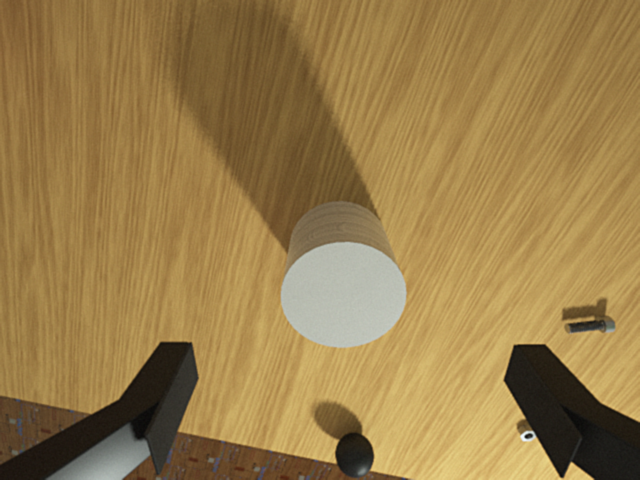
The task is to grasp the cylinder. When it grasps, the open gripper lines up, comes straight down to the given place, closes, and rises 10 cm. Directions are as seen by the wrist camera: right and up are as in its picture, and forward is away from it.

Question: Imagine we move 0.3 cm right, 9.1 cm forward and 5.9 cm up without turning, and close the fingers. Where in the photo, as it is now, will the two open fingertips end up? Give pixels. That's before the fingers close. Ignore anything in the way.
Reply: (255, 203) and (430, 204)

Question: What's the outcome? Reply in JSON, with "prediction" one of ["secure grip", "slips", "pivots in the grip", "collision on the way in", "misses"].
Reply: {"prediction": "misses"}
